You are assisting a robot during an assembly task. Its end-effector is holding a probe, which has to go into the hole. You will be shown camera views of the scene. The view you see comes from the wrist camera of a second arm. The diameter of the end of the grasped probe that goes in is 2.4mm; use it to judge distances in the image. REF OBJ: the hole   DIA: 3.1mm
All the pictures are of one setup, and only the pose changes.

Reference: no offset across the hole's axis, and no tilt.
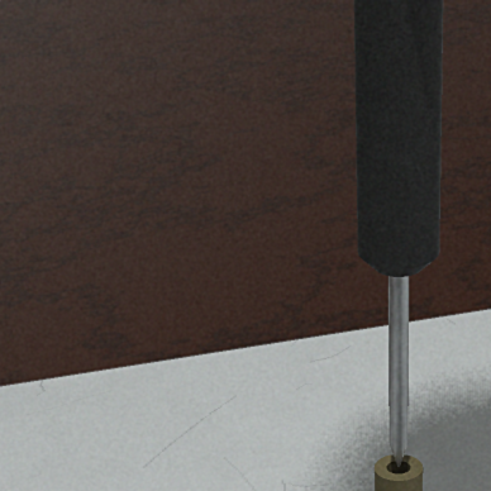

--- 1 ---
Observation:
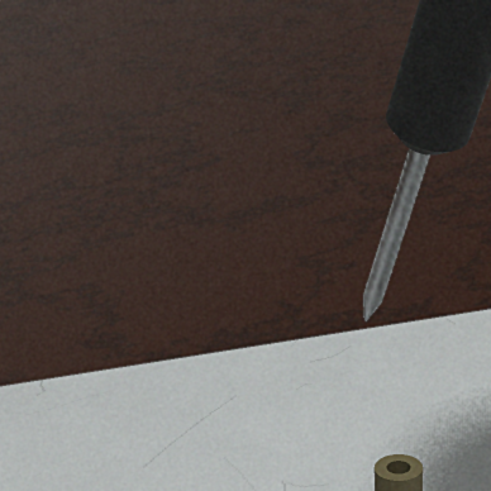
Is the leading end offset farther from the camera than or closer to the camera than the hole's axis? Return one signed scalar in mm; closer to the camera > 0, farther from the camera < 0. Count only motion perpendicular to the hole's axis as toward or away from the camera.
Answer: -4.9
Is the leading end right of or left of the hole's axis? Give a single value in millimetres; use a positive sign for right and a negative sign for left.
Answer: -4.0
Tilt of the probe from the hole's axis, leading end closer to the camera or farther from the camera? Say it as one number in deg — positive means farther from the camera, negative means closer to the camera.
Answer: 16
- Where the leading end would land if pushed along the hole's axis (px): (367, 446)

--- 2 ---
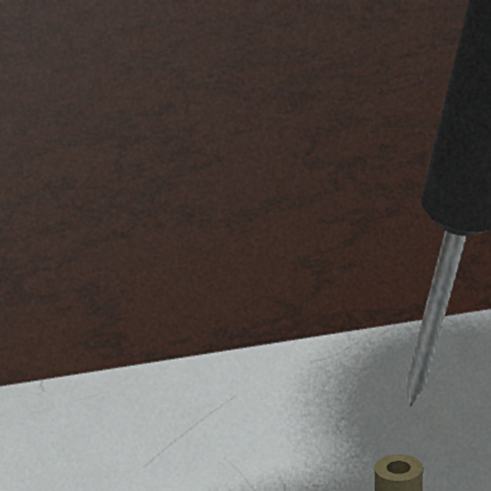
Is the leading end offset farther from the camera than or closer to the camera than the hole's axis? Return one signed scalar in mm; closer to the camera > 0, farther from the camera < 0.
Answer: -0.5
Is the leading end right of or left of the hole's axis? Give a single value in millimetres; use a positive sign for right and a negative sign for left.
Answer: 1.4
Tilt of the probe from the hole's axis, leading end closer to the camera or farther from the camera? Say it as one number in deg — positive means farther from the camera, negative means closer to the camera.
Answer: 10
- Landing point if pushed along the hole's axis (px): (409, 465)

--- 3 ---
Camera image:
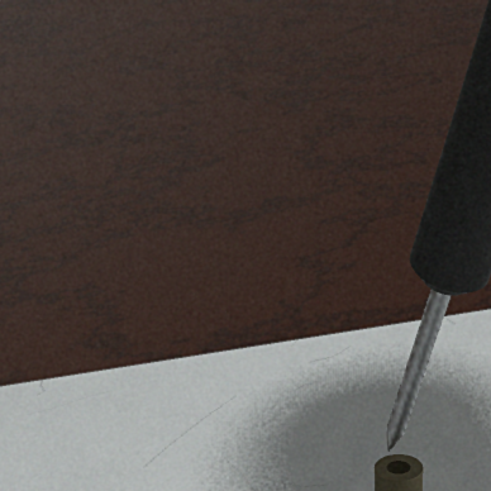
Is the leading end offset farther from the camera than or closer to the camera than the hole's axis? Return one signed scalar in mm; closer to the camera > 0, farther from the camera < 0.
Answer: -3.0
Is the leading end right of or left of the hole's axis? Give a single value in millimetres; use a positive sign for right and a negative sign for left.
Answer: -1.3
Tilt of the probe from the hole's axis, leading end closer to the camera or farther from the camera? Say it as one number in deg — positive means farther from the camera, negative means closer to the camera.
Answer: 11
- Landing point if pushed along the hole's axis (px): (388, 454)

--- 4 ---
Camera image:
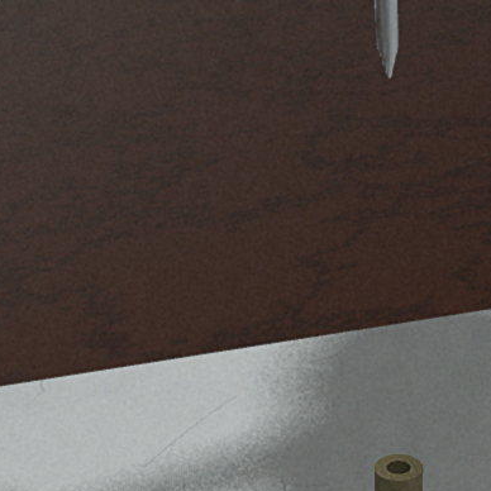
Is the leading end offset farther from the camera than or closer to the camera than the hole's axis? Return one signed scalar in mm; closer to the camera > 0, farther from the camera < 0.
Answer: -0.4
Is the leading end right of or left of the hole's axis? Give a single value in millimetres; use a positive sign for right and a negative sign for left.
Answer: -1.0
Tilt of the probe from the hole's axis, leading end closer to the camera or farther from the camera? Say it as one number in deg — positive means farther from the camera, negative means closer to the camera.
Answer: -5
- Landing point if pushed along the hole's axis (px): (390, 465)

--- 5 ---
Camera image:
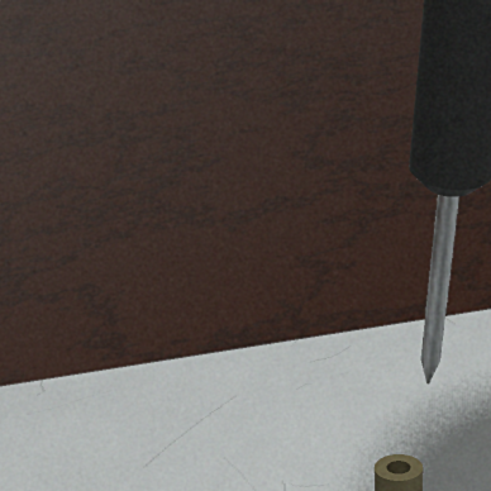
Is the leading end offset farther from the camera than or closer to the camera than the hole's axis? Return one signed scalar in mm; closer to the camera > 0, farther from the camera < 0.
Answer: -1.9
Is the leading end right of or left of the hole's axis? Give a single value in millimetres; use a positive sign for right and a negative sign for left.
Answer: 3.6
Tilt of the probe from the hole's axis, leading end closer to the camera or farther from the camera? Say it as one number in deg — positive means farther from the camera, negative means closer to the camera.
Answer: 7
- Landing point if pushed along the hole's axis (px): (427, 459)
